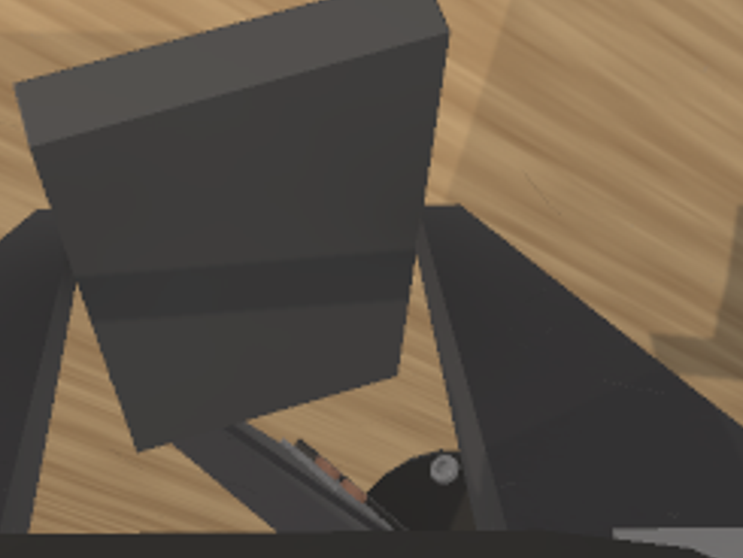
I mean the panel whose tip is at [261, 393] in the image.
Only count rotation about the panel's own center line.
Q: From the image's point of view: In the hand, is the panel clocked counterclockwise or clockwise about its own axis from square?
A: counterclockwise

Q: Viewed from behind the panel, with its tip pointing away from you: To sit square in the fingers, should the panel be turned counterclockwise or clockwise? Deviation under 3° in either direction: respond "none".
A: clockwise

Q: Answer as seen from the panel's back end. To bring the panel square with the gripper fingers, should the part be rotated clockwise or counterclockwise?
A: clockwise

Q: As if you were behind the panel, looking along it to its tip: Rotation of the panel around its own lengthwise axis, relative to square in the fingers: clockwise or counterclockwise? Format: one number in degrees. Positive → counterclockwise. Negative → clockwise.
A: 16

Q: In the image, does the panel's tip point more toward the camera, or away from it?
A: away
